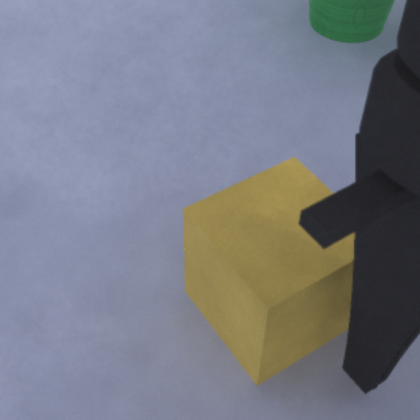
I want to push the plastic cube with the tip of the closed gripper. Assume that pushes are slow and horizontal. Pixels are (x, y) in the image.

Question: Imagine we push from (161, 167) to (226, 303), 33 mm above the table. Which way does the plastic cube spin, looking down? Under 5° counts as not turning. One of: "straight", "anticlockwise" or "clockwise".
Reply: anticlockwise
